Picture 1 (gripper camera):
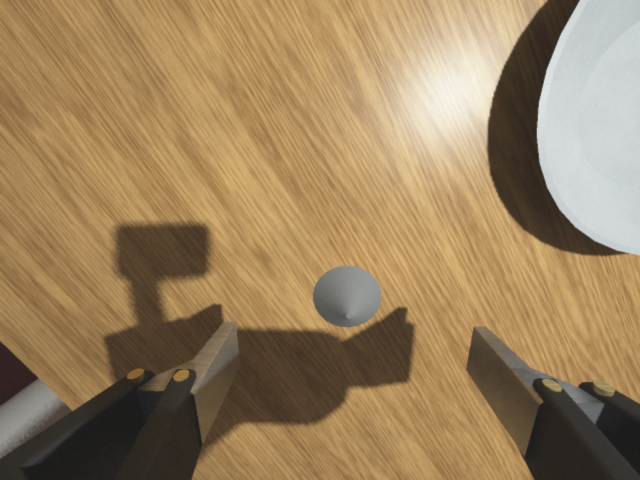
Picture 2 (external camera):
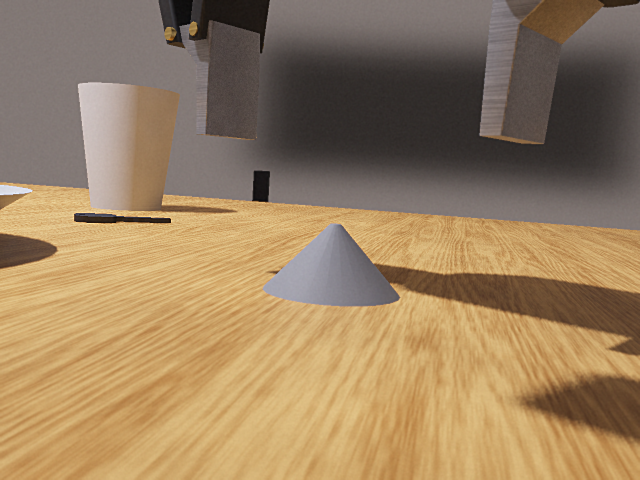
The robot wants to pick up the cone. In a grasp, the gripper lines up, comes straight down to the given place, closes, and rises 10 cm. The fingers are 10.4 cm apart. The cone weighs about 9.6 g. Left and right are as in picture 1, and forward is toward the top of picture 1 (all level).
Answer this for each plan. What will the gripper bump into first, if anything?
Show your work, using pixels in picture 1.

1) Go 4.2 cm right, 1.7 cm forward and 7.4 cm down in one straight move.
Path of the gripper's tip: (351, 346) to (404, 257)
Height above the table: 4.7 cm to -2.8 cm
After 5.5 cm, a finger hits the table at (475, 299).
Answer: The table
